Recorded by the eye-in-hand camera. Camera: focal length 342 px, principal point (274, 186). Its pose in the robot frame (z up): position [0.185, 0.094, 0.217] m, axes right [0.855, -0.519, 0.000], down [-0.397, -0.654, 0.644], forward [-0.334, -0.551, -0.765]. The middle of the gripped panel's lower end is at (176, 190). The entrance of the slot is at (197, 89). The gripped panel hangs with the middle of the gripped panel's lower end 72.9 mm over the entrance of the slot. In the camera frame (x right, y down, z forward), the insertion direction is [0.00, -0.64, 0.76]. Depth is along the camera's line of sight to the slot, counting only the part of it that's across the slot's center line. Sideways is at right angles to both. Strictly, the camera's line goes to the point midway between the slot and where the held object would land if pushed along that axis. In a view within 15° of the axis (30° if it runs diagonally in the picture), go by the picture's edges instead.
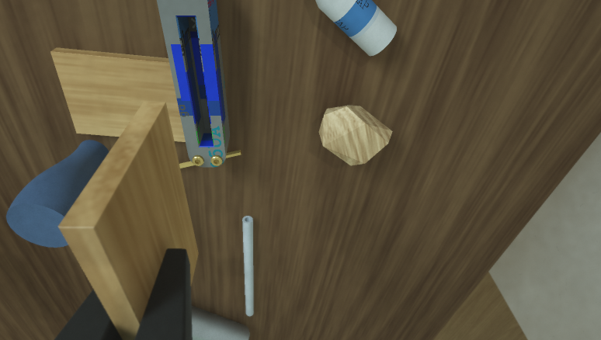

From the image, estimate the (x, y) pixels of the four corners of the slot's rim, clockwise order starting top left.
(177, 17), (194, 17), (213, 146), (199, 146)

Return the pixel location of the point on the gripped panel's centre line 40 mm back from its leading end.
(140, 291)

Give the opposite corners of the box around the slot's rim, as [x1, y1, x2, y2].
[177, 17, 213, 146]

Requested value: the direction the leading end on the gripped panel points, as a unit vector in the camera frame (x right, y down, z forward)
[0.00, -0.63, 0.78]

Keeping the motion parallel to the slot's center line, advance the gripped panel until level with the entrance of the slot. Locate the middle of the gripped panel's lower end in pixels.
(207, 96)

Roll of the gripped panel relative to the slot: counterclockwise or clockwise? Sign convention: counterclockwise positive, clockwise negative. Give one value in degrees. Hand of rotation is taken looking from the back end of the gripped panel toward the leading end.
-0.2

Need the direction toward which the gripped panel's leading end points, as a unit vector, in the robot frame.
[-0.01, -0.02, -1.00]

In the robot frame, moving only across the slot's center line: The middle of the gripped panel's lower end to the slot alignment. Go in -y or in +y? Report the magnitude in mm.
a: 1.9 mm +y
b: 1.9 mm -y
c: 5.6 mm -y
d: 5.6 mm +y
d

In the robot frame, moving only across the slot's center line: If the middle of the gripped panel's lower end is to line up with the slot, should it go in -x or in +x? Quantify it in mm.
-x, 2.1 mm

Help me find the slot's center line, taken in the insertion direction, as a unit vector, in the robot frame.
[0.00, 0.00, -1.00]

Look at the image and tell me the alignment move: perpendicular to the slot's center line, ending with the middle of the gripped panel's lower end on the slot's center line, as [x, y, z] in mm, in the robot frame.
[-2.1, 5.6, 0.0]

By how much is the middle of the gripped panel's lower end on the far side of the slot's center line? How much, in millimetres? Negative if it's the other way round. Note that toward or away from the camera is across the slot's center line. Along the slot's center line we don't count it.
1.3

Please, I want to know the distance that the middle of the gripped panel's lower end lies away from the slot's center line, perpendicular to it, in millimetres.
6.0 mm
